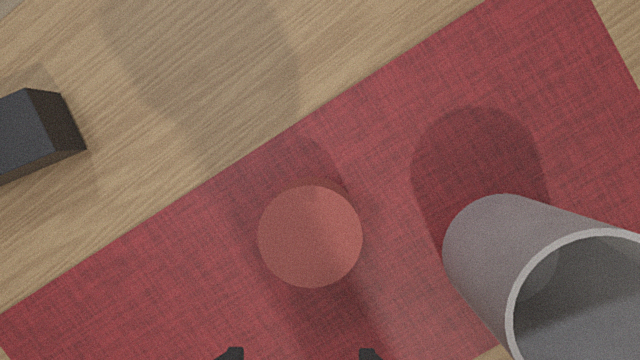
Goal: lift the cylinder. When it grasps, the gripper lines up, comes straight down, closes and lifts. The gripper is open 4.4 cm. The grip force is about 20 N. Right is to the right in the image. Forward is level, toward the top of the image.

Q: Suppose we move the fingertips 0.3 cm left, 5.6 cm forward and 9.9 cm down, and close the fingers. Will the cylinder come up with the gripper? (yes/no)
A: no

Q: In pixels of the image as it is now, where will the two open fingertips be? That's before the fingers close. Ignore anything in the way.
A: (271, 179) and (341, 179)
